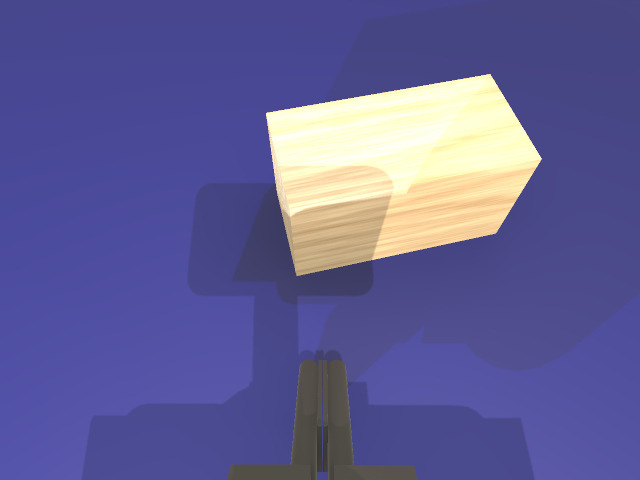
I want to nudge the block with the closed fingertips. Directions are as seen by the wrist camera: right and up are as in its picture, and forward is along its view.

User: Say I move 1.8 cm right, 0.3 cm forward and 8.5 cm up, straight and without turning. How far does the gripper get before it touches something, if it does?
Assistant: About 4.3 cm
